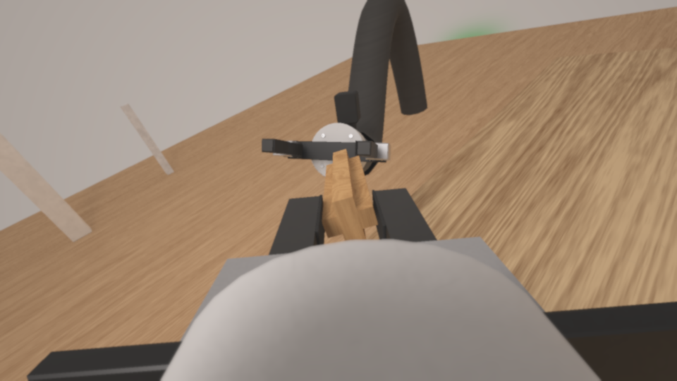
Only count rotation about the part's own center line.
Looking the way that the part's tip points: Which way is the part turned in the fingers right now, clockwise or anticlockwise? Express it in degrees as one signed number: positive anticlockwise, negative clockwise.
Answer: +11.3

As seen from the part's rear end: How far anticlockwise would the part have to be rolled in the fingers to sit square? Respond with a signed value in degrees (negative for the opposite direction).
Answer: -11.3

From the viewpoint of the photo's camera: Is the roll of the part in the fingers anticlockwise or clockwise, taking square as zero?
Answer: Anticlockwise

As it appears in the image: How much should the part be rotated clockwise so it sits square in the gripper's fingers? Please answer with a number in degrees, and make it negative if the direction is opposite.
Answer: +11.3

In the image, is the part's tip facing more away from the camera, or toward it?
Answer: Away
